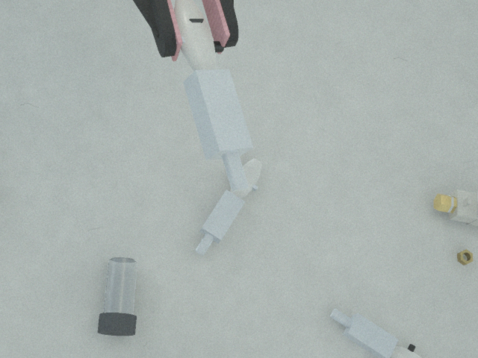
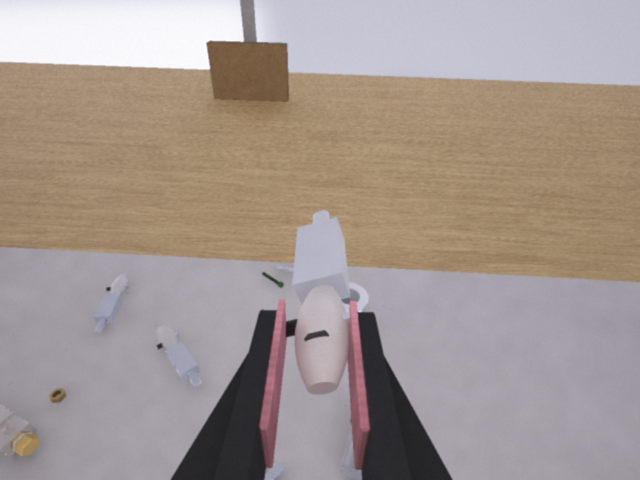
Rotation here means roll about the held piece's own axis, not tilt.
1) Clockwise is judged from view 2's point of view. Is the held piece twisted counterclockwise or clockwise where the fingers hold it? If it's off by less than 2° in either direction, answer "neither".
counterclockwise
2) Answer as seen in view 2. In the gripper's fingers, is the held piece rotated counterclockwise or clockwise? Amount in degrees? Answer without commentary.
19° counterclockwise
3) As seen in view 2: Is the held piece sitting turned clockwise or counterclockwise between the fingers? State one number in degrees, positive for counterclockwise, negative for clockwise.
+19
